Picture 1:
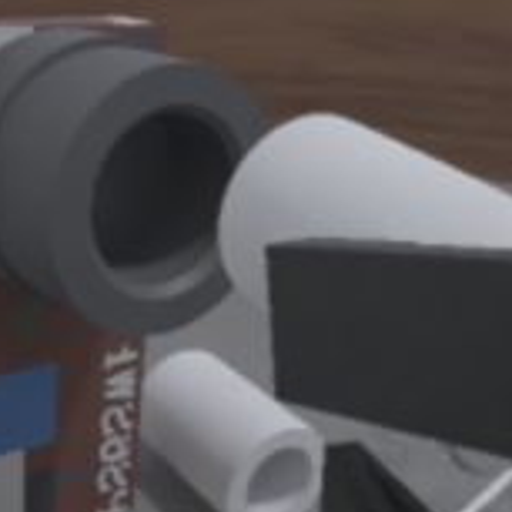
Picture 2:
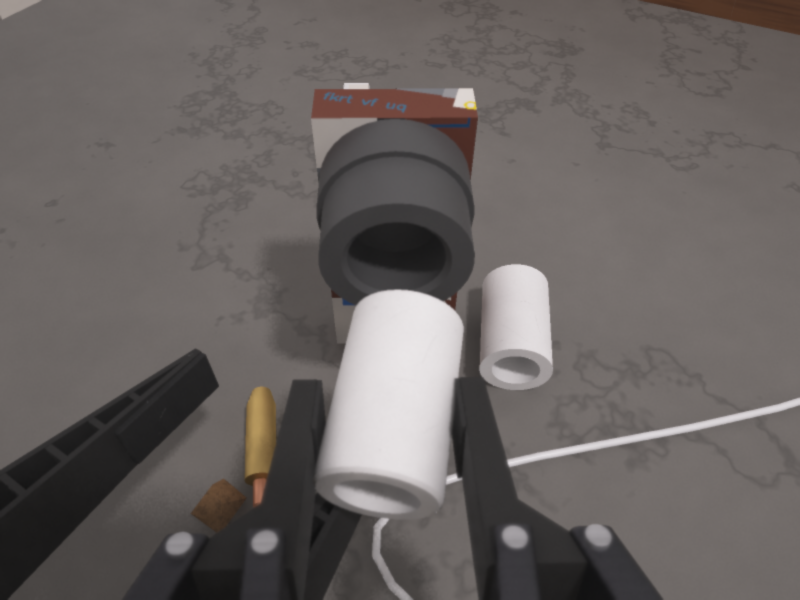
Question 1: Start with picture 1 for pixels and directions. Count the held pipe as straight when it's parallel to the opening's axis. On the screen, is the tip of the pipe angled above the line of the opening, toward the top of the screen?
Yes

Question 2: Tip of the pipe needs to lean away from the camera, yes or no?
No

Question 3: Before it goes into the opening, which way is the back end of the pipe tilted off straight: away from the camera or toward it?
The back end is tilted 8° toward the camera.

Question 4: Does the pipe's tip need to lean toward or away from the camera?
It needs to lean toward the camera.

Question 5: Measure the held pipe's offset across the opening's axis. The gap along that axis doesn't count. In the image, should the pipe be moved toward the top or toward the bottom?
Bottom

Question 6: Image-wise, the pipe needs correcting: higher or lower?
Lower

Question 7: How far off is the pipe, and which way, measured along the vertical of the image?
6.1 mm toward the top
